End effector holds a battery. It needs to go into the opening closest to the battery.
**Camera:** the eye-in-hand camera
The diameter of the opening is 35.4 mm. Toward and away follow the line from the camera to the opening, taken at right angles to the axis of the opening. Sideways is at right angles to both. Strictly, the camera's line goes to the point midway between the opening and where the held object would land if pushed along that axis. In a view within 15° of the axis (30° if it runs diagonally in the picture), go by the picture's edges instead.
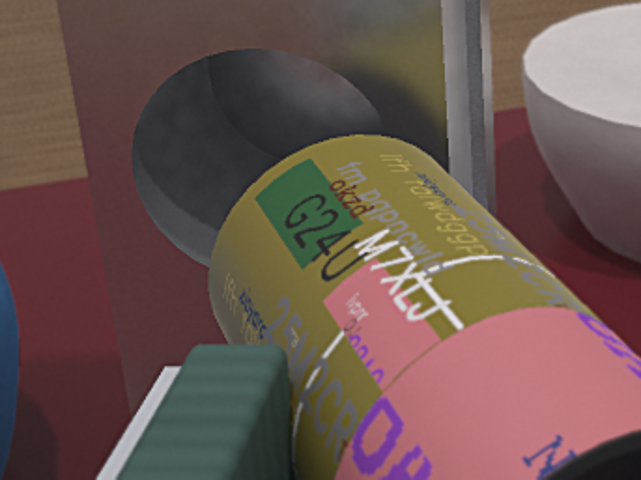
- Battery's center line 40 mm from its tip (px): [485, 447]
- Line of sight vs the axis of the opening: 30.6°
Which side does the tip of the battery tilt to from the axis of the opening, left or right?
Left
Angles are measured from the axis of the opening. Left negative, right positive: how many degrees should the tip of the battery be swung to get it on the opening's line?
27.5°
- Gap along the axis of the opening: 12 mm
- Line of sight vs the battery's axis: 36.1°
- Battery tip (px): [341, 253]
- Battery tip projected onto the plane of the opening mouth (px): [356, 206]
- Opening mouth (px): [265, 170]
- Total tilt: 29.9°
